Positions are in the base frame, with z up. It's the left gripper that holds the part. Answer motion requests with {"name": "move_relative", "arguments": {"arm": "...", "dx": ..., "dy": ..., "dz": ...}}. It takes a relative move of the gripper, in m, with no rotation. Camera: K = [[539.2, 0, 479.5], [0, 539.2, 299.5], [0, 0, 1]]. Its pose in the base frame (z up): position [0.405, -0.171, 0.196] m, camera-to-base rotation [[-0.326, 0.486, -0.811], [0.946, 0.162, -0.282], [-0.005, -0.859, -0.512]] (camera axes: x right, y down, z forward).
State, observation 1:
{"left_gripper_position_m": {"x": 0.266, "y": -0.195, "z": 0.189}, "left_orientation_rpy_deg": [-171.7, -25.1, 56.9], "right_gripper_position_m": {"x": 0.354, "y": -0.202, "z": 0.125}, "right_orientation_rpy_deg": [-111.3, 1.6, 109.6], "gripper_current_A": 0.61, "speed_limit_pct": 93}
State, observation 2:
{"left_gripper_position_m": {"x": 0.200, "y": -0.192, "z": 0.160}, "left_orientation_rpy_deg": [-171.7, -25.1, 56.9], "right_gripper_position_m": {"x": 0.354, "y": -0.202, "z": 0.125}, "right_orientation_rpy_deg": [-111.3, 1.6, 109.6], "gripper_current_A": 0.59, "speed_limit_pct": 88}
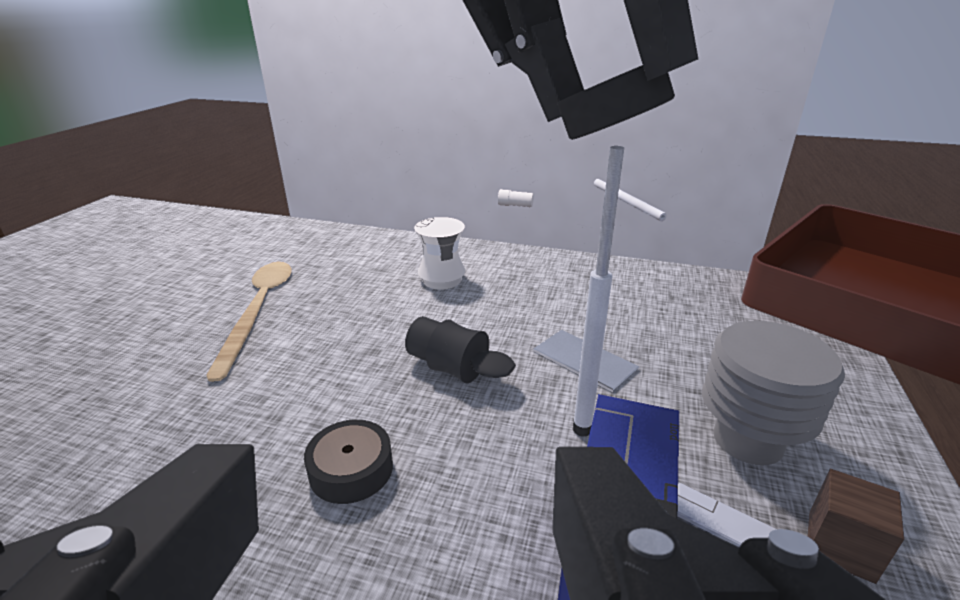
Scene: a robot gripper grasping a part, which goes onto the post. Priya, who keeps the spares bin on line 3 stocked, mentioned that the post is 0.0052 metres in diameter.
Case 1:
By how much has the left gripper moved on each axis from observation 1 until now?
{"x": -0.066, "y": 0.003, "z": -0.029}
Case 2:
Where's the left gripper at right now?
{"x": 0.200, "y": -0.192, "z": 0.160}
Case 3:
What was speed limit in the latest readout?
88%
